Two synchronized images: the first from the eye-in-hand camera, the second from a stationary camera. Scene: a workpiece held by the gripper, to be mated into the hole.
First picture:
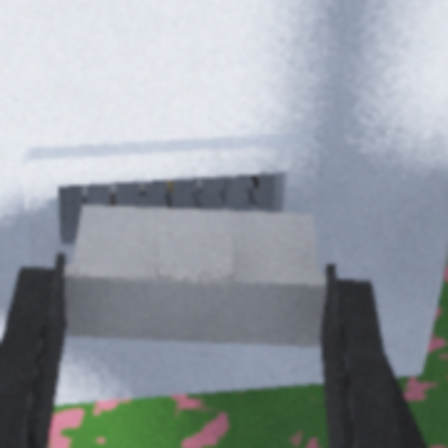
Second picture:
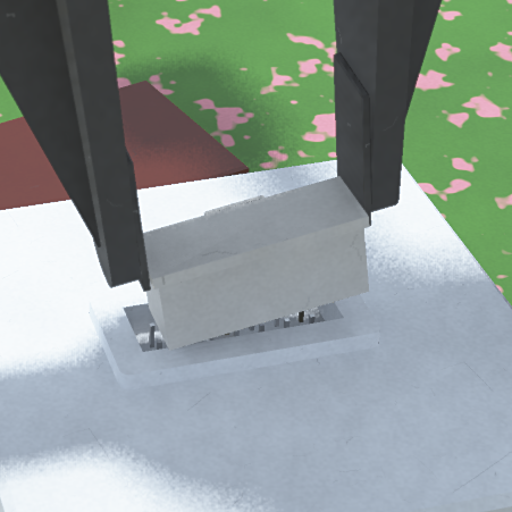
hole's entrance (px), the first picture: [172, 209]
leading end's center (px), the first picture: [196, 237]
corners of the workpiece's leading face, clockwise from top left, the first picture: [83, 203], [312, 212], [305, 270], [85, 261]
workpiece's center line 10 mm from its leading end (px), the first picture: [194, 286]
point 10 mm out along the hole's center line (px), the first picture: [180, 256]
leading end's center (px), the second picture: [258, 301]
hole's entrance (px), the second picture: [232, 312]
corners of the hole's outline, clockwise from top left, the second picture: [122, 307], [317, 275], [344, 318], [142, 352]
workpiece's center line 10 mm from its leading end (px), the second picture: [251, 251]
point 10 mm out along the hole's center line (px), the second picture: [235, 261]
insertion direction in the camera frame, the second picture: [0.02, 0.84, 0.54]
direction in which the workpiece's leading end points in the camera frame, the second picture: [0.17, 0.82, 0.55]
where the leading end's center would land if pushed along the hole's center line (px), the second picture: [256, 319]
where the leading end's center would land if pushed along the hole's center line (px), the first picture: [193, 221]
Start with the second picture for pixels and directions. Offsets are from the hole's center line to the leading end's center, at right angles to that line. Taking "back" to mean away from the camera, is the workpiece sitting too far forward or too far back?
too far forward
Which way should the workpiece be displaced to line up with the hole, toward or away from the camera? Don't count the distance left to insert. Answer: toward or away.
away
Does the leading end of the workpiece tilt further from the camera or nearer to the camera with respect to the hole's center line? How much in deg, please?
further, 3°
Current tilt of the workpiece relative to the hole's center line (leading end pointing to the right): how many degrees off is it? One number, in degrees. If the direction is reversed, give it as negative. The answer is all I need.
9
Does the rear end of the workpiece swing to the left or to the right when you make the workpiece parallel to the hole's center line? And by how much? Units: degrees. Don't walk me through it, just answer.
right, 9°
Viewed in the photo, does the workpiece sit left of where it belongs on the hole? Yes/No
No
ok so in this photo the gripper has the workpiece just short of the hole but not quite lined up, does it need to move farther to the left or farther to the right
farther to the left
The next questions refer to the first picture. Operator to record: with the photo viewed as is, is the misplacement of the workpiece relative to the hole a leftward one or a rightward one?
Rightward
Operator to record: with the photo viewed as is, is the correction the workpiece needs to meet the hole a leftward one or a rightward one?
Leftward
